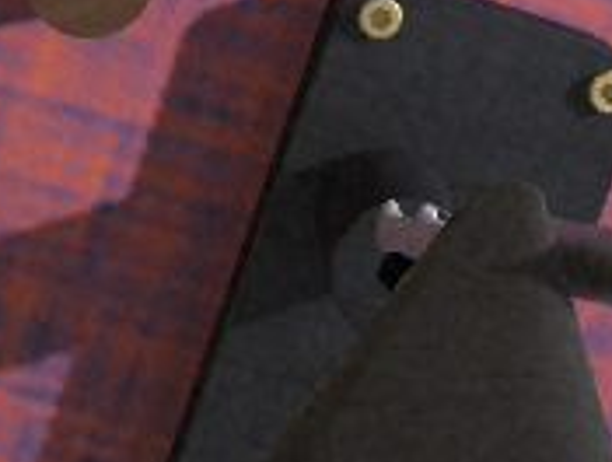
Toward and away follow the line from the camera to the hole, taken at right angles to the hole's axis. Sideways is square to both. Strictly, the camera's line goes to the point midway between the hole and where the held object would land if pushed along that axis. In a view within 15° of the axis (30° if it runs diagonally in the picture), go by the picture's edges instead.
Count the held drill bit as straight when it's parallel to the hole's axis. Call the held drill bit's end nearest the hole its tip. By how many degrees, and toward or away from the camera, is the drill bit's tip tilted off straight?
12 degrees, away from the camera.
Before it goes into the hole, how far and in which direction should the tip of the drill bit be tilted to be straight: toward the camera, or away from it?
12° toward the camera
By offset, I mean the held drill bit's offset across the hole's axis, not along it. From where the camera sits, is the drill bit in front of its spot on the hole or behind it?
in front
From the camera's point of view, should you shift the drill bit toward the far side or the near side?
The far side
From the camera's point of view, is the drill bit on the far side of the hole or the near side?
The near side
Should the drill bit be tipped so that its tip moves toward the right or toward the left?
Its tip should move toward the right.
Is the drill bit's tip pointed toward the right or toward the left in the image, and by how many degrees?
Toward the left, 13°
